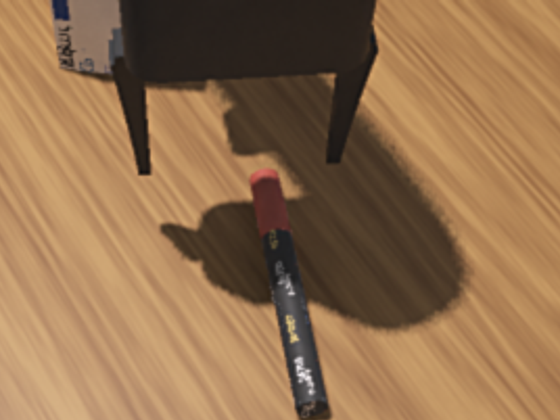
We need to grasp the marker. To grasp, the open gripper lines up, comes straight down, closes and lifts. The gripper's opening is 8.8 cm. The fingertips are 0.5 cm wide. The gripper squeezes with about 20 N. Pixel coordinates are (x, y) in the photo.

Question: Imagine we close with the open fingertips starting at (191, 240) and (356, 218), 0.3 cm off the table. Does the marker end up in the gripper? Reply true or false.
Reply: true
